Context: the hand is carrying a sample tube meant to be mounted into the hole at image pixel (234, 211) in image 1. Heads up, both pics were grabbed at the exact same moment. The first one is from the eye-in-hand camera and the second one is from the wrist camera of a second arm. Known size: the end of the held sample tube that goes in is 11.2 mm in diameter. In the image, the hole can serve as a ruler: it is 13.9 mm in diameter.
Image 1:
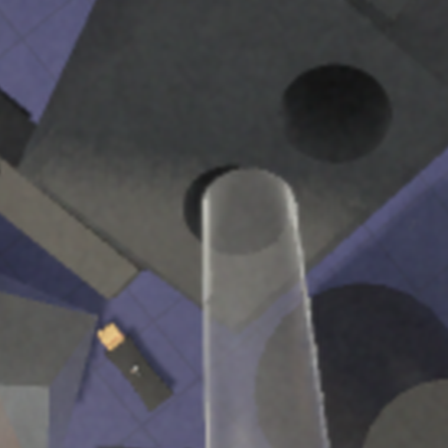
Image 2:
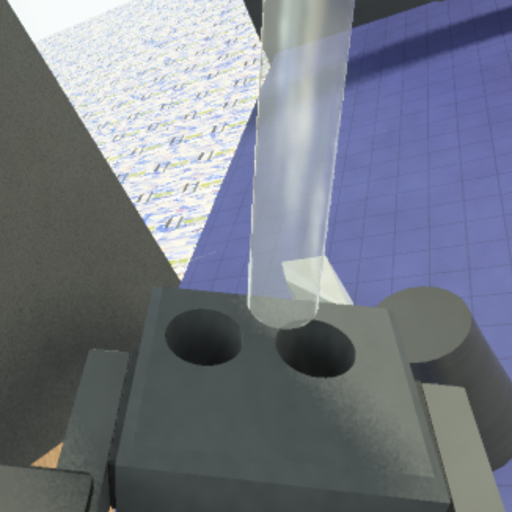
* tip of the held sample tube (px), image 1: (248, 203)
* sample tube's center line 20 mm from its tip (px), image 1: (255, 301)
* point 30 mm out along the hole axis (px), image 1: (214, 350)
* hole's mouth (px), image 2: (315, 347)
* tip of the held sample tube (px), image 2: (281, 309)
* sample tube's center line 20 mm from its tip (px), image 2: (291, 197)
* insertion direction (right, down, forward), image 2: [-0.05, 0.84, 0.54]
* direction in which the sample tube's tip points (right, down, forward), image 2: [0.00, 0.89, 0.46]
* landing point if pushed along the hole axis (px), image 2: (273, 355)
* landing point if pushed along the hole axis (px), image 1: (253, 161)
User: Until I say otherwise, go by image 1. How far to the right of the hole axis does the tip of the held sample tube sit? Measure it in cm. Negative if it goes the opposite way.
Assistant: 0.15
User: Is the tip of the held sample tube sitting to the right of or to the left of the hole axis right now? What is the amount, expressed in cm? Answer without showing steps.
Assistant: right, 0.15 cm
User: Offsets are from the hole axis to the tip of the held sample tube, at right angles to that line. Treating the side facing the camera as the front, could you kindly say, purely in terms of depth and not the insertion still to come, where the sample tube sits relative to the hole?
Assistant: In front of it
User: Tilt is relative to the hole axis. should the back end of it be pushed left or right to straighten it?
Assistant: left
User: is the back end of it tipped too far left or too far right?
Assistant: right
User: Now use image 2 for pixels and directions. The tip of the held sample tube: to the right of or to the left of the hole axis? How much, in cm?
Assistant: left, 0.66 cm
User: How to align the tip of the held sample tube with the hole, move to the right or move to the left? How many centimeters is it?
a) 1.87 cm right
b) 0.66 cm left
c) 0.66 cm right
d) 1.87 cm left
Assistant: c
